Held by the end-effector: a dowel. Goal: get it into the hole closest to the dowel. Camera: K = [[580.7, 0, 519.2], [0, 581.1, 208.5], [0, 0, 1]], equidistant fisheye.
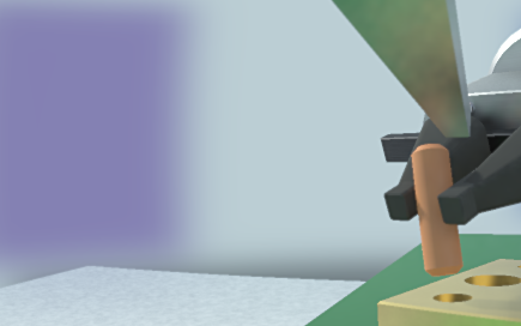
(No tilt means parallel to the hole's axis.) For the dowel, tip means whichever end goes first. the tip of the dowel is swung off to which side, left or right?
right
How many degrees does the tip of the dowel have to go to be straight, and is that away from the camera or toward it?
14°, away from the camera
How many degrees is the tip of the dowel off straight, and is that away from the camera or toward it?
14°, toward the camera
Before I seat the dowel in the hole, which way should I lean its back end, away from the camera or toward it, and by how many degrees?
Toward the camera, by 14 degrees.
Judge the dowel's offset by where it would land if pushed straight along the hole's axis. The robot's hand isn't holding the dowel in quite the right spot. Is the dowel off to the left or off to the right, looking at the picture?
It's off to the left.
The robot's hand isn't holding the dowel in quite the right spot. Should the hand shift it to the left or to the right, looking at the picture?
It should shift it to the right.
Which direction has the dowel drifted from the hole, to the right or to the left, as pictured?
It has drifted to the left.
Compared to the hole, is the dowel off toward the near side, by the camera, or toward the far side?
Toward the near side, 3 mm.
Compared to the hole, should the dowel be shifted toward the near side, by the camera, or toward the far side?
Toward the far side, 3 mm.
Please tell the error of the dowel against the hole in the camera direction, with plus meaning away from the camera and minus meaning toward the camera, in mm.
-3 mm
